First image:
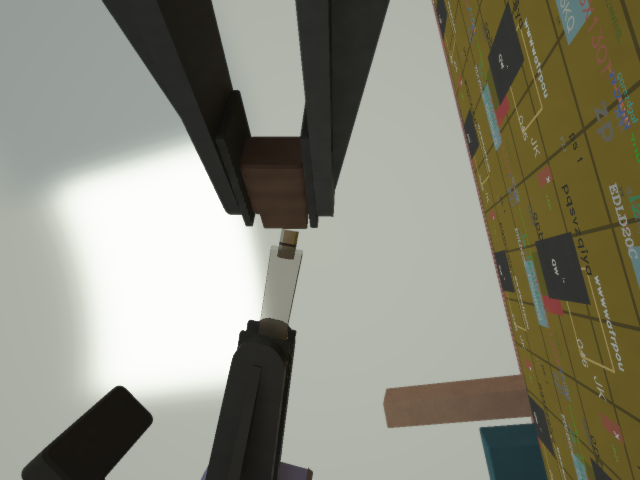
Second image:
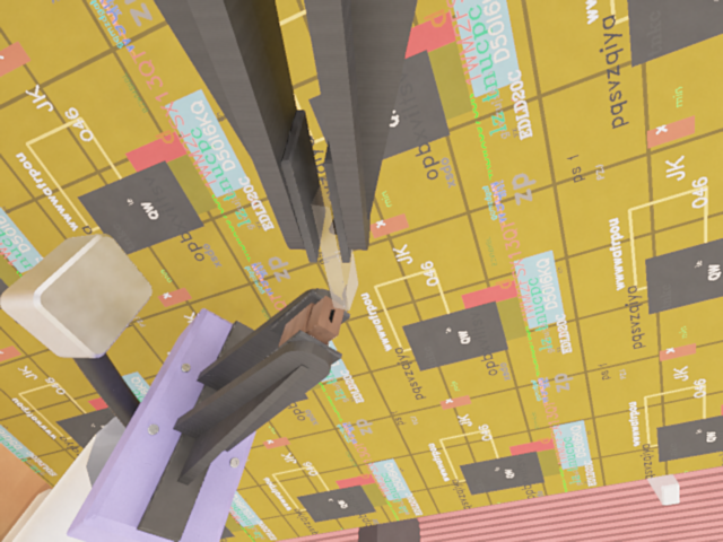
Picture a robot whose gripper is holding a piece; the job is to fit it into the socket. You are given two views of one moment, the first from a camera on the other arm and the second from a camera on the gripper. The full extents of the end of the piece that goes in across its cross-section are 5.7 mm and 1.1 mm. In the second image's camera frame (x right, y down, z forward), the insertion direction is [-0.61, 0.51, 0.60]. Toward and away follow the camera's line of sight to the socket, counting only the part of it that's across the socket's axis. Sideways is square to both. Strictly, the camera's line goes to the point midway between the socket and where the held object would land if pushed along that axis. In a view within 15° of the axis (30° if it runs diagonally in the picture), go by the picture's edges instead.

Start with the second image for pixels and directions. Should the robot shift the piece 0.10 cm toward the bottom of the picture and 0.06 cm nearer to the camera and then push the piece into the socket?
No. That move goes the wrong way. Swing the piece's tail end 29° toward the bottom of the picture and 33° further from the camera, pivoting on its leading end. Twist it 4° anticlockwise, as seen from its tail end. Move the piece 0.10 cm toward the top of the picture and 0.06 cm nearer to the camera. Then push it straight in.
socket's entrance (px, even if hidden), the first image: (286, 217)
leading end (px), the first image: (290, 230)
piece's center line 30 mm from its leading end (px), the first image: (275, 313)
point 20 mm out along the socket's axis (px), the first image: (293, 253)
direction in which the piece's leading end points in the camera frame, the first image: [0.19, -0.95, -0.24]
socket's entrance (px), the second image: (331, 315)
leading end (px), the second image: (348, 306)
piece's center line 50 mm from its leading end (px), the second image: (327, 197)
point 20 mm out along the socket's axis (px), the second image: (367, 287)
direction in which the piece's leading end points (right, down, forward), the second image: [0.07, 0.59, 0.80]
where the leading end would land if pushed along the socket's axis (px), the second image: (334, 316)
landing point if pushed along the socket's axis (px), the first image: (287, 214)
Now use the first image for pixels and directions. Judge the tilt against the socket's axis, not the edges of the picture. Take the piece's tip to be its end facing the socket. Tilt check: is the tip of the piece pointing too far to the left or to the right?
right
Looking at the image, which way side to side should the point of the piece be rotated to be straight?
Left
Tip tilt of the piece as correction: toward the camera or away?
As correction, the tip should be tilted 38° toward the camera.
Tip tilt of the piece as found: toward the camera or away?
As found, the tip is tilted 38° away from the camera.
